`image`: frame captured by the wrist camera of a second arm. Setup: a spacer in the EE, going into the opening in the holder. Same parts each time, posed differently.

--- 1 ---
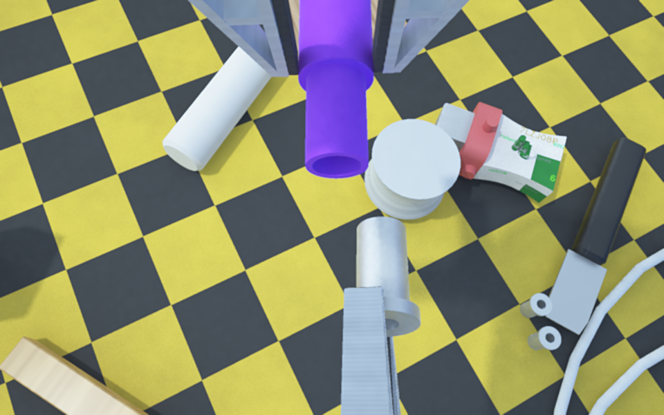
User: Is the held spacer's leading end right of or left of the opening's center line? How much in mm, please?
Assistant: 7.2 mm right
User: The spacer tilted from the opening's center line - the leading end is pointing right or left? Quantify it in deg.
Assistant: 1.5° right
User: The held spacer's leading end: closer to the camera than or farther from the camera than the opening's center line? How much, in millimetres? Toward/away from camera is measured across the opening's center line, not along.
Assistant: 1.1 mm closer
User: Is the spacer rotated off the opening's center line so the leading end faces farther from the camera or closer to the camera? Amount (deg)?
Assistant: 14.1° farther
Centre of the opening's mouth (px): (336, 166)
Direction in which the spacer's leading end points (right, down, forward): [0.03, -0.83, 0.55]

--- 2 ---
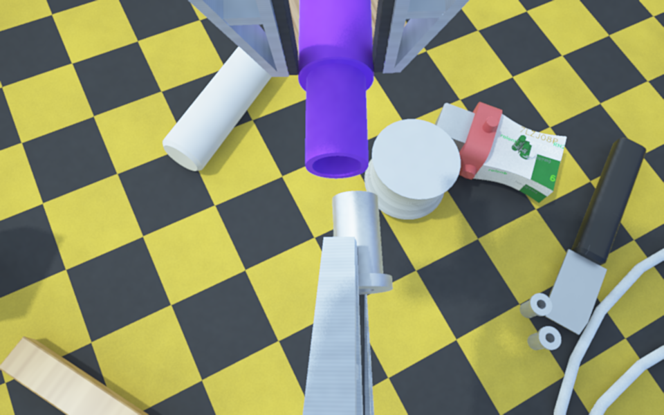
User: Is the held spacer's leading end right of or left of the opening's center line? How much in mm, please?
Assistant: 3.1 mm right
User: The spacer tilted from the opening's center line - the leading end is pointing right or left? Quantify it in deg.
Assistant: 1.9° left
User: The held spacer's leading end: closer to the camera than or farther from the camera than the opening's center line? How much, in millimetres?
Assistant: 2.3 mm farther
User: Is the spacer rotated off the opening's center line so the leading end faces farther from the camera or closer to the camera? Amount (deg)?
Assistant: 2.9° closer
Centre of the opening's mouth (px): (336, 166)
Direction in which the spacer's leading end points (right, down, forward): [-0.04, -0.96, 0.29]

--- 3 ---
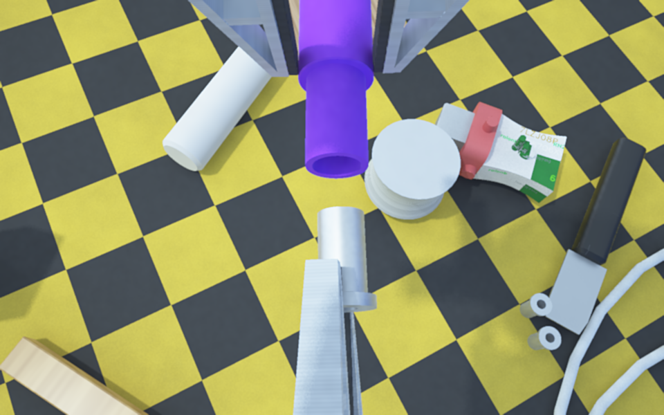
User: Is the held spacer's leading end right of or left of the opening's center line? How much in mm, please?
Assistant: 0.6 mm right
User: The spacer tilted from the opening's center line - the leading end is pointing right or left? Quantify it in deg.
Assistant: 1.1° left
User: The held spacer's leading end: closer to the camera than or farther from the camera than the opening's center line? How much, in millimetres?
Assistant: 1.2 mm farther
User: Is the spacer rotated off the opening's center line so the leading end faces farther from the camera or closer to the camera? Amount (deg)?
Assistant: 2.0° closer
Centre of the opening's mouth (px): (336, 166)
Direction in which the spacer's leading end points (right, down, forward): [-0.03, -0.95, 0.30]

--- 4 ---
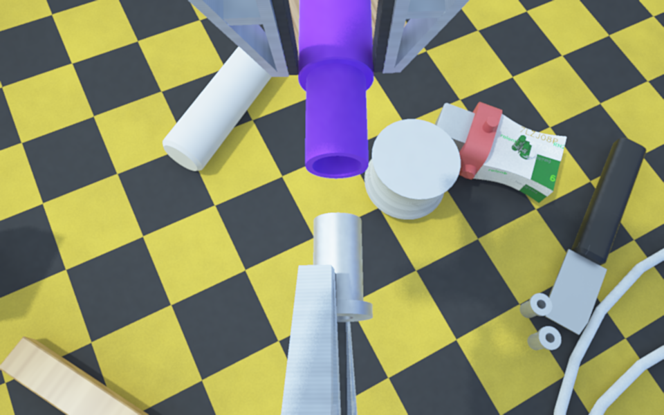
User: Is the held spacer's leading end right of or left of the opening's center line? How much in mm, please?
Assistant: 0.0 mm
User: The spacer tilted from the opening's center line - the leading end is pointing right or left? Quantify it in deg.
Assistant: 0.0°
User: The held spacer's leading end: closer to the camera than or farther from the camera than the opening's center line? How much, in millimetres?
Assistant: 0.0 mm
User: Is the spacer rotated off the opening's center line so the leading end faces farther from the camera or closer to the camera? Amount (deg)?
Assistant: 0.0°
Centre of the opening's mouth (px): (336, 166)
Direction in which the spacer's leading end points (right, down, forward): [-0.01, -0.94, 0.33]

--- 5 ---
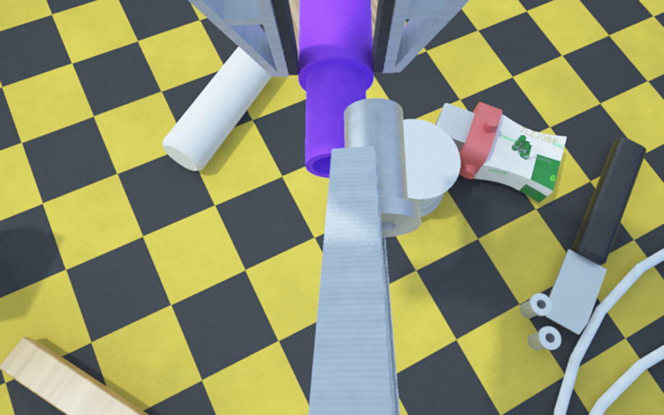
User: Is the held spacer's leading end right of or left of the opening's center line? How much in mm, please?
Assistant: 5.8 mm right
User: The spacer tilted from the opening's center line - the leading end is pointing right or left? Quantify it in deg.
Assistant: 0.1° left
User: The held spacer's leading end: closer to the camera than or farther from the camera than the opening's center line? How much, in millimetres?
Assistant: 19.8 mm closer
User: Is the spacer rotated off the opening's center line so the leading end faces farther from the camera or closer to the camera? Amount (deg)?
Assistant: 0.7° closer
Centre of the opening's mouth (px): (336, 166)
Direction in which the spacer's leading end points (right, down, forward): [-0.01, -0.95, 0.32]

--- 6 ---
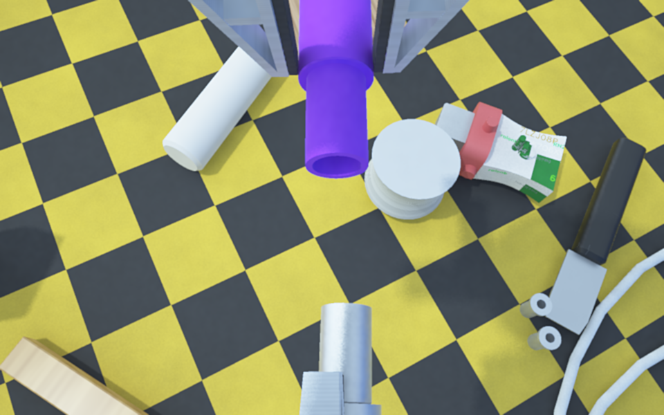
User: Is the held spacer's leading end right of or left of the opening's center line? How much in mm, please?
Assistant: 1.3 mm right
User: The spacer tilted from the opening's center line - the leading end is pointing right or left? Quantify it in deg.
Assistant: 2.0° right
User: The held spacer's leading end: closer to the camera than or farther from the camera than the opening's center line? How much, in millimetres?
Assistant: 0.1 mm closer
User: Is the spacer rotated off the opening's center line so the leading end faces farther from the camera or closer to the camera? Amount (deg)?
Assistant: 2.2° farther
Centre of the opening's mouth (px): (336, 166)
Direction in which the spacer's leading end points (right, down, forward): [0.03, -0.93, 0.37]

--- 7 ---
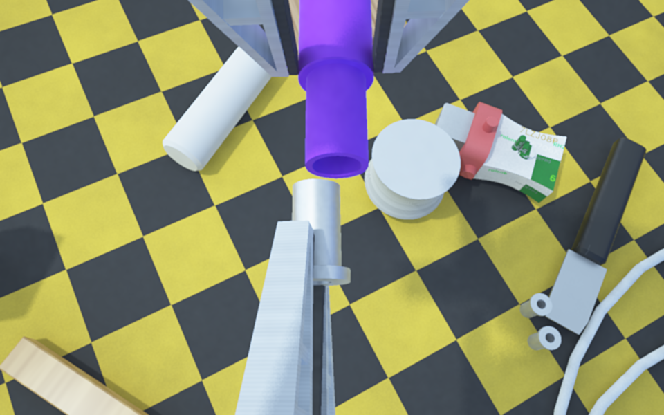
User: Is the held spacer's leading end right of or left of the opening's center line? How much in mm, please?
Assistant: 3.6 mm left
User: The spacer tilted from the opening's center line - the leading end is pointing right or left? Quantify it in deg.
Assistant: 0.5° left
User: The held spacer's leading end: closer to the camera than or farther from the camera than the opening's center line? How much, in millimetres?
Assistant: 1.6 mm closer
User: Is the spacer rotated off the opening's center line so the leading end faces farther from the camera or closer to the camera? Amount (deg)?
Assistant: 4.5° closer
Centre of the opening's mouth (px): (336, 166)
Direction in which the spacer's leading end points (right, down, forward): [-0.01, -0.97, 0.26]
